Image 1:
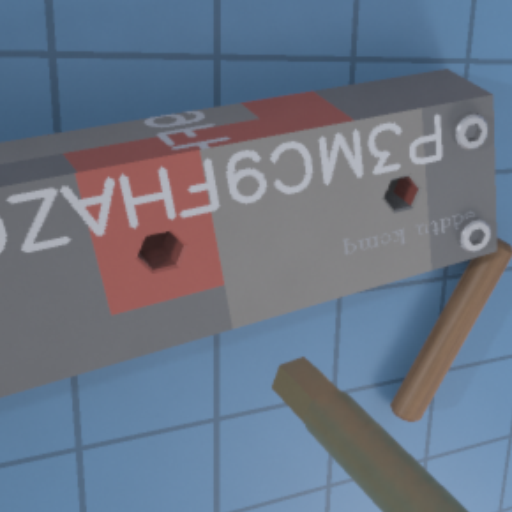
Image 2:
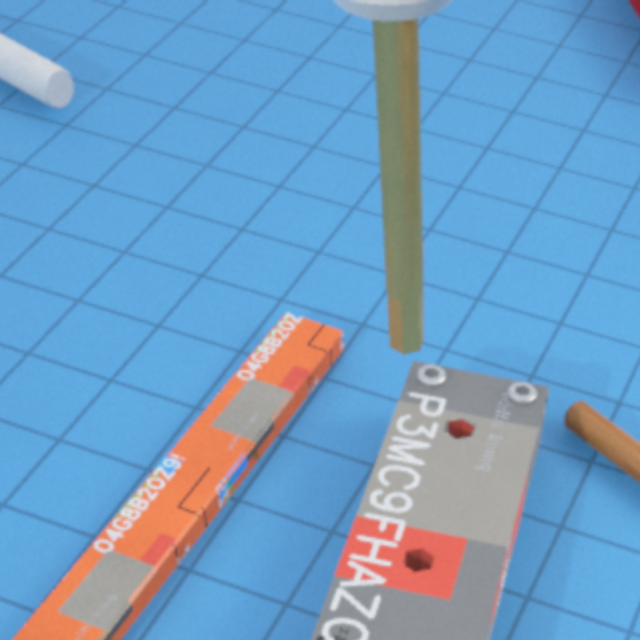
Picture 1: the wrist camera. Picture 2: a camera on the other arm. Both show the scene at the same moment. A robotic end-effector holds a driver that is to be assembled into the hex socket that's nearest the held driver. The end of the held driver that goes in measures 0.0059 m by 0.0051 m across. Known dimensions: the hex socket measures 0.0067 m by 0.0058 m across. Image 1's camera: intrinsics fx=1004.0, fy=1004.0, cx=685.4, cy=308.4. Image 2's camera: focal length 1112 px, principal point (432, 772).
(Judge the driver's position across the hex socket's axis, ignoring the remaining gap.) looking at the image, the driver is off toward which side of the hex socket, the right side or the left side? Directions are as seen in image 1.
the right side
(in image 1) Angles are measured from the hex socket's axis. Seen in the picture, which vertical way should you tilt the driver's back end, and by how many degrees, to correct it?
Down, 4°
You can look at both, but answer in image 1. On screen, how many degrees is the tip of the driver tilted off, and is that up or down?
4°, down
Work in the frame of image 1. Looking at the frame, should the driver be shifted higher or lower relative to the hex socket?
Lower
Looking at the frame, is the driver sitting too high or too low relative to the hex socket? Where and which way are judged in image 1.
Too high
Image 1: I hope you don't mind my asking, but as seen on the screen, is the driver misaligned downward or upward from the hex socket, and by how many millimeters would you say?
Upward, 4.1 mm
